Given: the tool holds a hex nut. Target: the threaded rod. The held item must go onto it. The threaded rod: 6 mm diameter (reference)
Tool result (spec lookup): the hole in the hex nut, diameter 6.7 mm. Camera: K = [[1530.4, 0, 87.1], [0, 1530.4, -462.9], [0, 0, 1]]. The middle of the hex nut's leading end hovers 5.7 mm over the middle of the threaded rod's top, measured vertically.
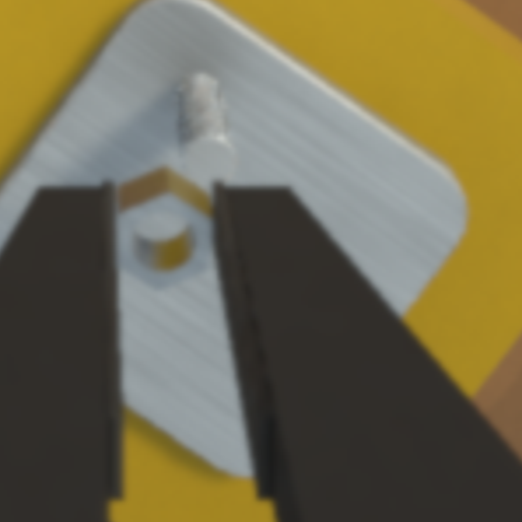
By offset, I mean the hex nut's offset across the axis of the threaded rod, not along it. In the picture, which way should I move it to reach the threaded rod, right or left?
right

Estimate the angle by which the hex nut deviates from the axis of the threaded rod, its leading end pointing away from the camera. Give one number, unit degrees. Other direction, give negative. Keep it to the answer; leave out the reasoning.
-6

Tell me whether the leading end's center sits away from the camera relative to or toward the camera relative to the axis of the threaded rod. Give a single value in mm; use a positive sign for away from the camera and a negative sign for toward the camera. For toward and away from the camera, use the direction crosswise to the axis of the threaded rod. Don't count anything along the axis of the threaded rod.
1.6

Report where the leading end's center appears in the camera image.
(159, 211)

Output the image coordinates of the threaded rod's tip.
(209, 162)

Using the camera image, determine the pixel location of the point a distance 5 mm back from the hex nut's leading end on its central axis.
(163, 241)

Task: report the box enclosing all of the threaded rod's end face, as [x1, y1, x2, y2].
[183, 136, 236, 187]

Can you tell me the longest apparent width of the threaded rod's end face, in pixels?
54 px

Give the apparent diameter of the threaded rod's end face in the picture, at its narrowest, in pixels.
51 px

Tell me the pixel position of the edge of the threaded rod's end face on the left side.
(183, 166)

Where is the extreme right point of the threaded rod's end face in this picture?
(236, 157)

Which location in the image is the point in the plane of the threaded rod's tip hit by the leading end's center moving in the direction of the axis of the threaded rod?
(156, 184)

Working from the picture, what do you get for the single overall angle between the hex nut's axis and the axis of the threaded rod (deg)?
6 deg
